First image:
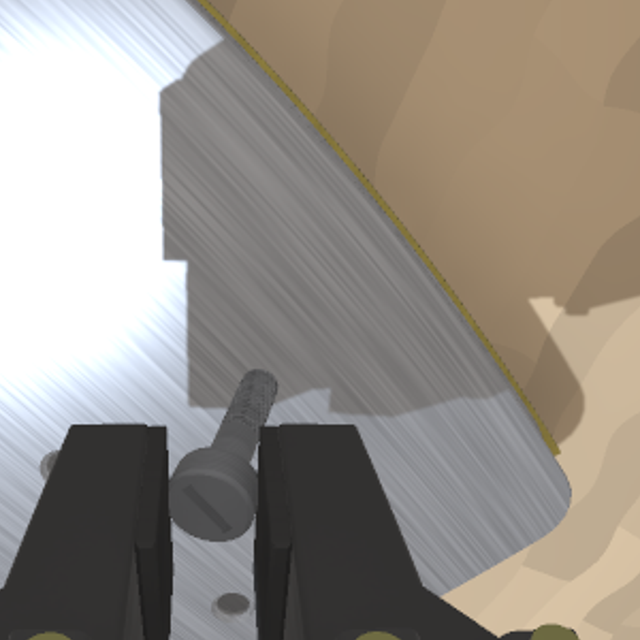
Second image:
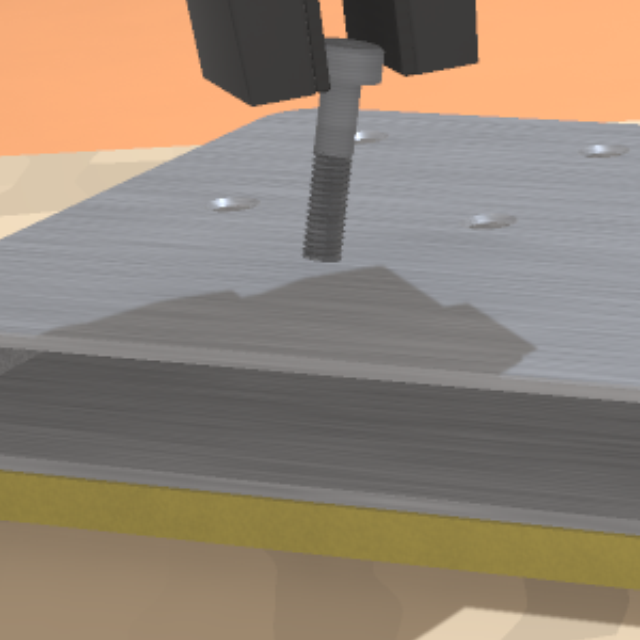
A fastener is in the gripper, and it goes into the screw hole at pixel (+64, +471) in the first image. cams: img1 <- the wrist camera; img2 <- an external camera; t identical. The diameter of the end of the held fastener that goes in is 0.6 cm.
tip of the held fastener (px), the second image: (321, 258)
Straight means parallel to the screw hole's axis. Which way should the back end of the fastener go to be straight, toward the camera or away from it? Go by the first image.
Toward the camera, by 3°.
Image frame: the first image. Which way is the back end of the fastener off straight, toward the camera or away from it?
Away from the camera, by 3°.
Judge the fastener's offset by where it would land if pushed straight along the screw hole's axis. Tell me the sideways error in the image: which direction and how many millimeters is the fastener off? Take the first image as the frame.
Right, 29.1 mm
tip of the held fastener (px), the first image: (260, 384)
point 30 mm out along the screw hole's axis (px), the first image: (23, 587)
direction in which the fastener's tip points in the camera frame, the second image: [-0.14, 0.97, 0.21]
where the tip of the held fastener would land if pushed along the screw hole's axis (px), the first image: (260, 370)
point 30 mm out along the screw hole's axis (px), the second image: (476, 35)
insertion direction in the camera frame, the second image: [0.03, 0.95, 0.31]
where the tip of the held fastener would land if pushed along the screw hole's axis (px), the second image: (324, 289)
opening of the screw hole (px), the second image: (488, 221)
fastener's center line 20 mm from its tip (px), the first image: (230, 454)
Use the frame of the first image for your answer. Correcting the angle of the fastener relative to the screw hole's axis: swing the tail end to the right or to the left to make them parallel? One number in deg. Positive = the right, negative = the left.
11
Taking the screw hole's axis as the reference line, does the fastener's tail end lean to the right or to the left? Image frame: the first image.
left
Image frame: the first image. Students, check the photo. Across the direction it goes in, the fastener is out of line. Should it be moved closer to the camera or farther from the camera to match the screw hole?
Farther
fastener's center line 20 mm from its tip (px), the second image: (336, 124)
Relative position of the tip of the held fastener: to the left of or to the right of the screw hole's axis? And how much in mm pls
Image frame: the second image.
25.7 mm left
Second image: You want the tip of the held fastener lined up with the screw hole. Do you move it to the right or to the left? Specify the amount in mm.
25.7 mm right
